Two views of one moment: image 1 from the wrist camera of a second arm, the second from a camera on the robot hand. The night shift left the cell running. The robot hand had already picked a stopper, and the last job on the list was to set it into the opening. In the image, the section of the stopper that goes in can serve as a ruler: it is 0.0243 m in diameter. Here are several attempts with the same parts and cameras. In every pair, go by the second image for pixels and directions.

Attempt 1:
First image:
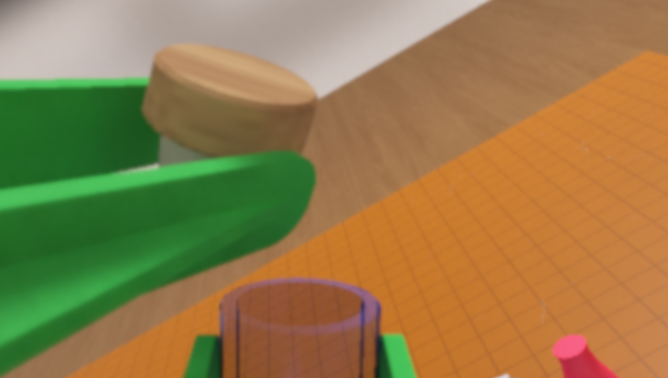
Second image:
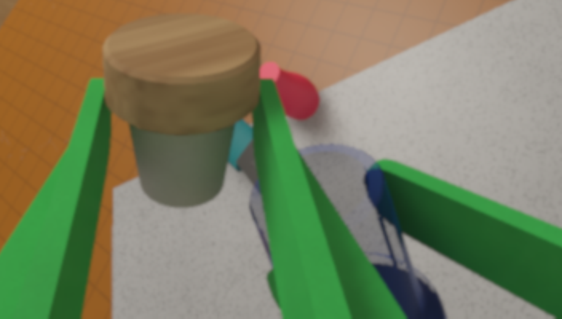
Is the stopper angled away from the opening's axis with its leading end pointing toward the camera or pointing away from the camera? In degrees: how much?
away, 3 degrees
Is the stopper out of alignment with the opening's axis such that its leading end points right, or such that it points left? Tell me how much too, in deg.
left, 20 degrees
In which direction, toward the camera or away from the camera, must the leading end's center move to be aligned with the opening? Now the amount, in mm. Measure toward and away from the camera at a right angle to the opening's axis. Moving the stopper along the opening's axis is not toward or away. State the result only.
toward, 4.3 mm
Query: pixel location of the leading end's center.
[182, 180]

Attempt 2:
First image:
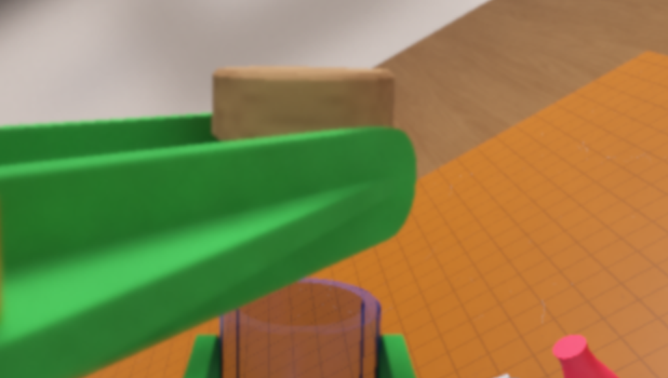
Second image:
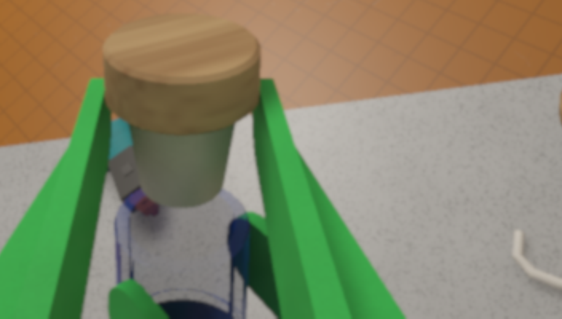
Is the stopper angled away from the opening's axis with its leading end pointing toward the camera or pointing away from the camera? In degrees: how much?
0 degrees
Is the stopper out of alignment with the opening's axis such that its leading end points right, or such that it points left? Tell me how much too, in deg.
0 degrees
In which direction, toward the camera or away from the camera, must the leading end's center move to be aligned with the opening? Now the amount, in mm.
0.0 mm
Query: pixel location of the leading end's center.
[182, 180]
